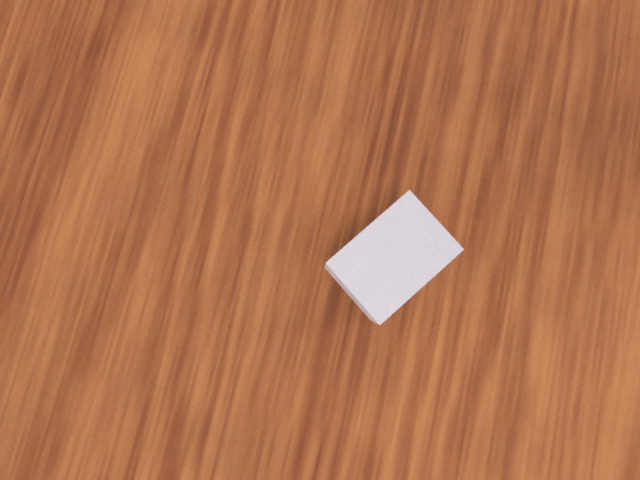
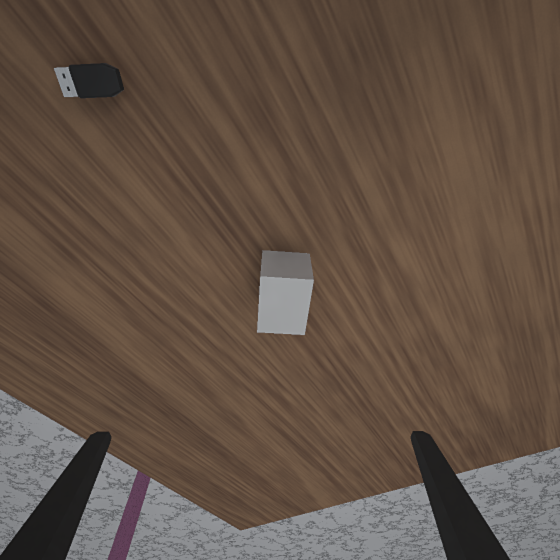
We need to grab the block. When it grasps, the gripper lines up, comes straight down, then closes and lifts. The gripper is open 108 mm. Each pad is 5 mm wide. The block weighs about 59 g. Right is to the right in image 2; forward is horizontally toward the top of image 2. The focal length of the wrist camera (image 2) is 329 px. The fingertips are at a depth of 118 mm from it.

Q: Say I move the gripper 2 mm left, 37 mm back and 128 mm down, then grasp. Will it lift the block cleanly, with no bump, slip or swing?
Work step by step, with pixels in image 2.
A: Open fingertips: (195, 298) and (340, 298)
Their height above the table: 25 mm
Way in: clear.
The fingers overlap it by 11 mm from their tips.
Width at the pads: 35 mm
Once gripped, the pads press on it head-on.
Weight: about 59 g
Center of mass: (283, 292), 1 mm horizontally from the middle of where it's gripped
The pads can hold that.
Answer: Yes.
